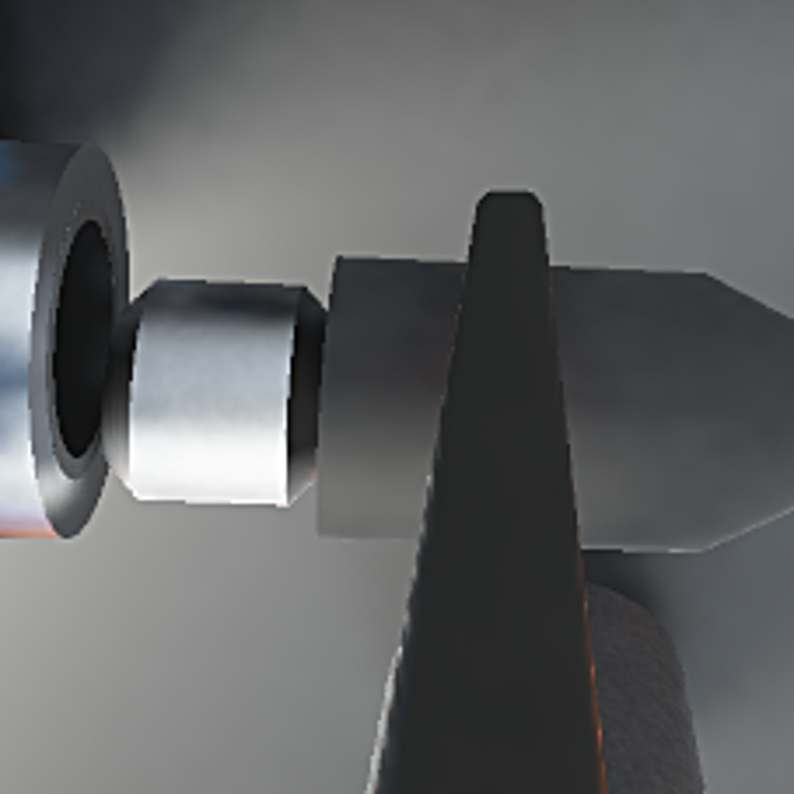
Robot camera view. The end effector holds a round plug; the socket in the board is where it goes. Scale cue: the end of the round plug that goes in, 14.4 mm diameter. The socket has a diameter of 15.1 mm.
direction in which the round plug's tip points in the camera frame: [-1.00, -0.05, -0.05]

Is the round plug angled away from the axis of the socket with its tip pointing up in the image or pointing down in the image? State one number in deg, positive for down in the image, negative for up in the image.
-2

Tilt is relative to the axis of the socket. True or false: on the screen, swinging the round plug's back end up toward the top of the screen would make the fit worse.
False

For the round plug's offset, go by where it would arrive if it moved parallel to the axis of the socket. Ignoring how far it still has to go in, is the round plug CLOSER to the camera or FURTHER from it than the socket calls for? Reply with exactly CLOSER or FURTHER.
FURTHER
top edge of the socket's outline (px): [92, 219]
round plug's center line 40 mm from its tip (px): [716, 411]
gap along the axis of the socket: 1.3 mm
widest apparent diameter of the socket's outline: 239 px
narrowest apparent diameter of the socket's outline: 60 px

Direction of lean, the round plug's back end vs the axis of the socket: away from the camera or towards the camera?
away
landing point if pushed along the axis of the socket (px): [97, 385]
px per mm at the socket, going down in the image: 15.8
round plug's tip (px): [117, 386]
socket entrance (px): [85, 337]
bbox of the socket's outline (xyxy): [52, 219, 113, 458]
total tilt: 3°
